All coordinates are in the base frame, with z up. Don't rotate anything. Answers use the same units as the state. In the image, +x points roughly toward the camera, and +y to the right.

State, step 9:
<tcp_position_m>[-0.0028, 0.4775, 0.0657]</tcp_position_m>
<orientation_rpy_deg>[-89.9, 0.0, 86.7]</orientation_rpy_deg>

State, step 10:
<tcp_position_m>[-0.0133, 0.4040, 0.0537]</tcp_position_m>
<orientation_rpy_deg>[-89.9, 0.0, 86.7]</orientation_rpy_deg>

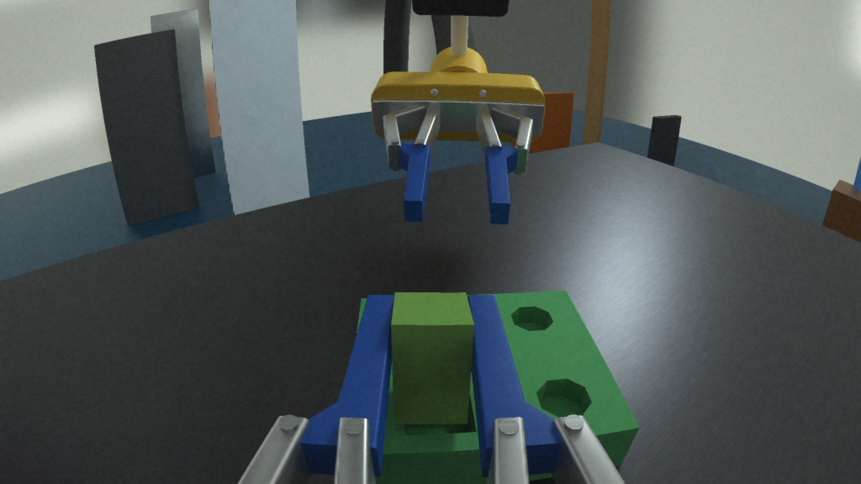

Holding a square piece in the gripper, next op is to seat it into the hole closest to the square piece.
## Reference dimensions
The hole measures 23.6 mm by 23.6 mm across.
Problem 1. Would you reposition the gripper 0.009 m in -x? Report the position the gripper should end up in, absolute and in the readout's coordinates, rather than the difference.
[-0.0223, 0.4040, 0.0537]
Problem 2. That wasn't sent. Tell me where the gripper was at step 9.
[-0.0028, 0.4775, 0.0657]
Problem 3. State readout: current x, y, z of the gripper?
[-0.0133, 0.4040, 0.0537]
